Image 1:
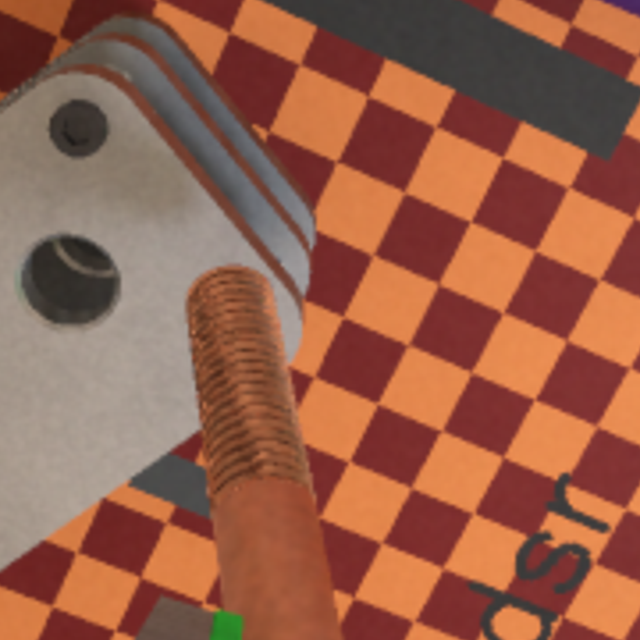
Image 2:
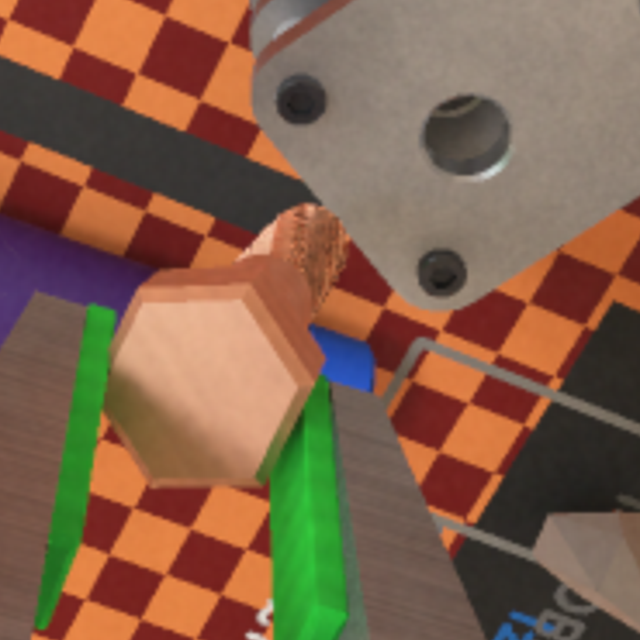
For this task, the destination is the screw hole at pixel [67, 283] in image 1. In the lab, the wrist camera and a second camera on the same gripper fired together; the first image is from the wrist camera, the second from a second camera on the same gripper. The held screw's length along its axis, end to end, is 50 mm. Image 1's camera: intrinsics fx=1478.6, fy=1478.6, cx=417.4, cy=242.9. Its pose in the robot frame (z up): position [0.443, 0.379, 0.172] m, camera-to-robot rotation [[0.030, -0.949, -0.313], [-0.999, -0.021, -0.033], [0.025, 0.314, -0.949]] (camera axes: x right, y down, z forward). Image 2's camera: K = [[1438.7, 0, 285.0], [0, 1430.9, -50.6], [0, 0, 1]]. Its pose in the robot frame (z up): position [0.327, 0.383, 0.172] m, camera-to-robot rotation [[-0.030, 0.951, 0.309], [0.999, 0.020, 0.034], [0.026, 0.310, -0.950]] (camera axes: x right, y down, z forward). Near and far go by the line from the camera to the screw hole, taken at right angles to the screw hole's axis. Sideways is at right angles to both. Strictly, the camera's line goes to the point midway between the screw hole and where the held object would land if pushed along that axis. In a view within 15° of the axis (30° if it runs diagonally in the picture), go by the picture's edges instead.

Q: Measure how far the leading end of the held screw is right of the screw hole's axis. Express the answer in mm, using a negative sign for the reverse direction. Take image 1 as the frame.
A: 14
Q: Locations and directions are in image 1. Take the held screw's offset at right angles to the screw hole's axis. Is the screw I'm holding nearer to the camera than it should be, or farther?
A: It's nearer than it should be.
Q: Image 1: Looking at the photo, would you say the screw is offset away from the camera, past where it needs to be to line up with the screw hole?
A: No
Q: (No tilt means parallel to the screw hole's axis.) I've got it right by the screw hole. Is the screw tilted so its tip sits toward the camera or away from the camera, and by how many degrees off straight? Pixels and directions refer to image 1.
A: Tip toward the camera, 13°
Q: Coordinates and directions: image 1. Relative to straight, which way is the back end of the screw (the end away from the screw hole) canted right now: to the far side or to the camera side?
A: Far side
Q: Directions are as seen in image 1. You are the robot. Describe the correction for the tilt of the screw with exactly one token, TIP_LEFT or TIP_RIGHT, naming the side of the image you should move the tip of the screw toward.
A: TIP_RIGHT
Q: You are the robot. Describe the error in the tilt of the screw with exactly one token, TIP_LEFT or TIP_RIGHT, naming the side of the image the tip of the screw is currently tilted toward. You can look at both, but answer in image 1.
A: TIP_LEFT
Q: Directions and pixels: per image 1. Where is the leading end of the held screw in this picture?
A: (229, 298)
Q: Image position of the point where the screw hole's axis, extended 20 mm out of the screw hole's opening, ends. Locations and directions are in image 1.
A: (20, 363)
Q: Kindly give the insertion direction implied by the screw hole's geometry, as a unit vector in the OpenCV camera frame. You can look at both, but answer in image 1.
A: [-0.02, -0.31, 0.95]
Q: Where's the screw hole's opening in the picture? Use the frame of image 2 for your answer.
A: (468, 138)
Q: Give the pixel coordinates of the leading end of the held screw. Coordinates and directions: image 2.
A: (308, 244)
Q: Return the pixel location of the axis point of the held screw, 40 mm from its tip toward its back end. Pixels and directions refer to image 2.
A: (228, 349)
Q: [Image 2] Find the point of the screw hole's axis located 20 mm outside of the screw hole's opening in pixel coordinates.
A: (500, 232)
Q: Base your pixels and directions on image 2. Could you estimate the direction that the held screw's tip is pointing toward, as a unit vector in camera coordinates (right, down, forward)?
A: [0.15, 0.02, 0.99]
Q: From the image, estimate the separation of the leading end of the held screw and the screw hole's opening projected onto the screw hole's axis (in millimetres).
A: 15 mm
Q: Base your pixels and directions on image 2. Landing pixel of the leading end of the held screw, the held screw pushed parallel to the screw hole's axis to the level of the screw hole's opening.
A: (302, 173)
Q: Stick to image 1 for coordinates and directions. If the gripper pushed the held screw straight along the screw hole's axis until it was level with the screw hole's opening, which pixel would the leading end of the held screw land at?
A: (244, 244)
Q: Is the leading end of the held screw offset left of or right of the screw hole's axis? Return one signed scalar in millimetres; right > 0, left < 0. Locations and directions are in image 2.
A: -18
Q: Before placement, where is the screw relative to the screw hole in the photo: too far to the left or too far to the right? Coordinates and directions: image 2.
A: It's too far to the left.
